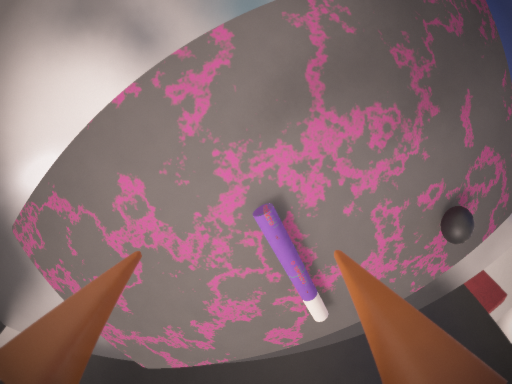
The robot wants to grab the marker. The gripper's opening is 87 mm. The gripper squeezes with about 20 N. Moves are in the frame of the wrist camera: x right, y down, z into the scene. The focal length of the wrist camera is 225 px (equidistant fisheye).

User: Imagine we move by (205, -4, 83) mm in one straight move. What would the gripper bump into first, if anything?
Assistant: The ball

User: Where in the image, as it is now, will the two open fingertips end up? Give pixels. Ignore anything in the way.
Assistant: (416, 217) and (467, 211)

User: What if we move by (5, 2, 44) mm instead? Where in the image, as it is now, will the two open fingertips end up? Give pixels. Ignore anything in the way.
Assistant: (180, 239) and (317, 237)

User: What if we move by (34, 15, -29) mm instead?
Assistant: (198, 326) and (430, 298)

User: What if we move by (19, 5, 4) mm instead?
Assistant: (182, 266) and (367, 259)

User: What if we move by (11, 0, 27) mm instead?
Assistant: (181, 243) and (337, 239)

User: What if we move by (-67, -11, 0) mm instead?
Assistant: (50, 221) and (178, 228)

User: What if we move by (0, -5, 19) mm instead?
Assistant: (157, 235) and (322, 233)

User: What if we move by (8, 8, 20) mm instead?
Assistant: (173, 260) and (335, 257)
